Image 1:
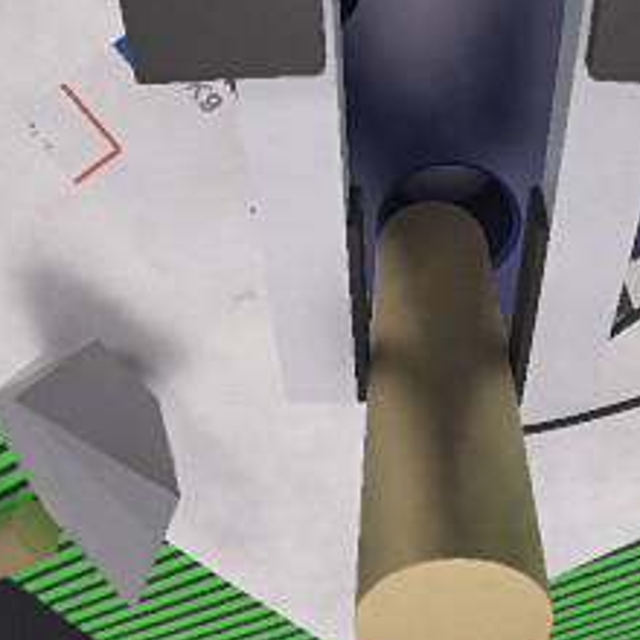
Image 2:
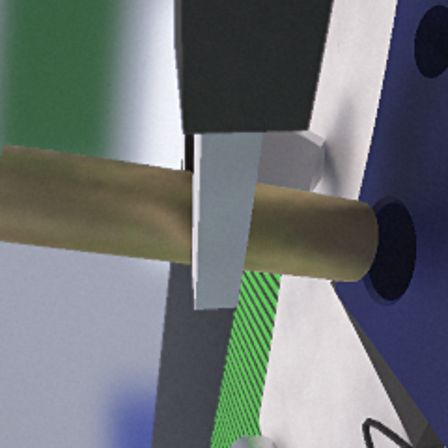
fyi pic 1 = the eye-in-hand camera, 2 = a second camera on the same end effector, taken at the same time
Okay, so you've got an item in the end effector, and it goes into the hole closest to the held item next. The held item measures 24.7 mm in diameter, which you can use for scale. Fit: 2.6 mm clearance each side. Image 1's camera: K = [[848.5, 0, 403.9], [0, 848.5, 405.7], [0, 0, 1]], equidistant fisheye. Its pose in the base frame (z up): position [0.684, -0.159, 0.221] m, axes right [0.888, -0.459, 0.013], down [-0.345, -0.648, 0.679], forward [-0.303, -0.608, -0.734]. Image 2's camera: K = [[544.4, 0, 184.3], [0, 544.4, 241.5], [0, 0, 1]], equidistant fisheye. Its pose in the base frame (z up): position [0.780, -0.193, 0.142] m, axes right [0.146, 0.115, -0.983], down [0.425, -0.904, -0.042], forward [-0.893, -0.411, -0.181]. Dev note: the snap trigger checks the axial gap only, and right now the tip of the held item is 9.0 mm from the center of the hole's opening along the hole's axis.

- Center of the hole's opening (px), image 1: [449, 226]
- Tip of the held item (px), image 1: [432, 252]
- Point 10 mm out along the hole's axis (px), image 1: [451, 249]
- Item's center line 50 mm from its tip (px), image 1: [440, 381]
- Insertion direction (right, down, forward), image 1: [-0.01, -0.68, 0.73]
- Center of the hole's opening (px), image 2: [385, 251]
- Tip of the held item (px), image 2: [354, 241]
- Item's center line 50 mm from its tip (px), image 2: [197, 218]
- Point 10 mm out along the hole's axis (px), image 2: [357, 249]
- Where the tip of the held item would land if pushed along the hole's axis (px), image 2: [379, 242]
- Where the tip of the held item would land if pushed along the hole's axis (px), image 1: [430, 231]

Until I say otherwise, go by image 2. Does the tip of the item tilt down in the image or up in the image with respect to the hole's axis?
Down

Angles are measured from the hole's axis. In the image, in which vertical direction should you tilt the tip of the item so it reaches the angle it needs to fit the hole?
Up

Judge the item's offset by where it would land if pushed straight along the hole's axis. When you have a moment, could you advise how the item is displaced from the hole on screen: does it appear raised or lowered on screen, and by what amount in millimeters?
Raised, 2 mm

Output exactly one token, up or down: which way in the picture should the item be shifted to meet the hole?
down

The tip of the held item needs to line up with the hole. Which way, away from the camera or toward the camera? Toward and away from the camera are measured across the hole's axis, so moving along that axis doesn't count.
Toward

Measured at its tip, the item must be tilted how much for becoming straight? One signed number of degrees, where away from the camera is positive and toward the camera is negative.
-5°

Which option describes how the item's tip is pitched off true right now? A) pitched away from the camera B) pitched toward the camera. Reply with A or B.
A
